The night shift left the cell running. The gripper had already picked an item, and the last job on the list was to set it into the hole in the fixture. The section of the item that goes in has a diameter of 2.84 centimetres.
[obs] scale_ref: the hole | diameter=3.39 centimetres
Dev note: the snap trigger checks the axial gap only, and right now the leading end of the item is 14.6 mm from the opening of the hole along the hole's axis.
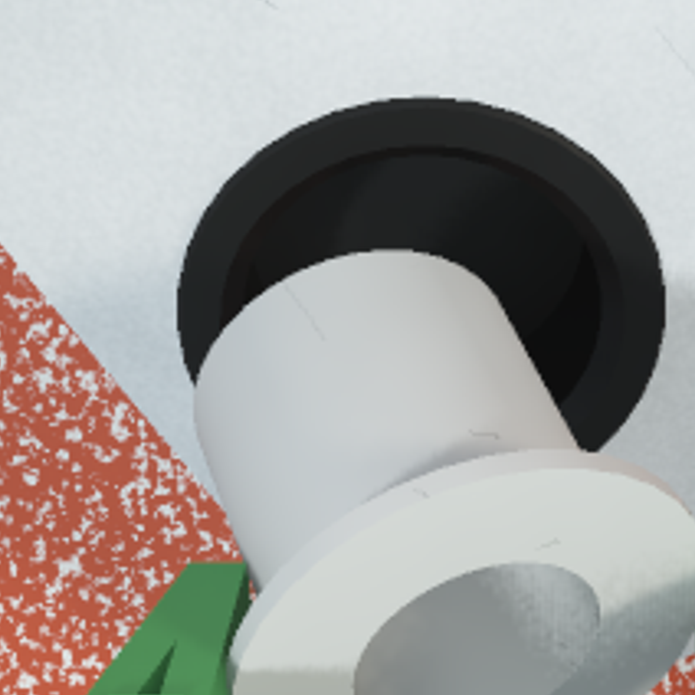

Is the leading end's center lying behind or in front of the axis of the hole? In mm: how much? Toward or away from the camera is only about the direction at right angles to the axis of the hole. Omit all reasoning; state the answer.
In front, 4.2 mm

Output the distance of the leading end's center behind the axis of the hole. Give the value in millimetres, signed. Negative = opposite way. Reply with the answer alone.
-4.2

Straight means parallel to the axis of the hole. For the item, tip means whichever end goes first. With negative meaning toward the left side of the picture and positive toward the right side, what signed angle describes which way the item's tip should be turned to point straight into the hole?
+16°

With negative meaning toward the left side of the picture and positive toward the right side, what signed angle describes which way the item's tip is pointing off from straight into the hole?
-16°

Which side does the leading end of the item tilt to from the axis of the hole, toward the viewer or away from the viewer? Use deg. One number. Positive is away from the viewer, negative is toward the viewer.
-9

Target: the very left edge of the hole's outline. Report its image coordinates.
(242, 336)

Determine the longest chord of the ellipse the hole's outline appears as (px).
361 px

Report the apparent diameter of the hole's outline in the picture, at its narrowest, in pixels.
305 px

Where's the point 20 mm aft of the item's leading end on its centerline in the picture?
(431, 549)

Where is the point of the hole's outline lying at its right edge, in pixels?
(603, 325)

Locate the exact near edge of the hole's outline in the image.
(420, 166)

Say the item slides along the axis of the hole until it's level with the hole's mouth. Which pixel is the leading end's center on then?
(354, 294)
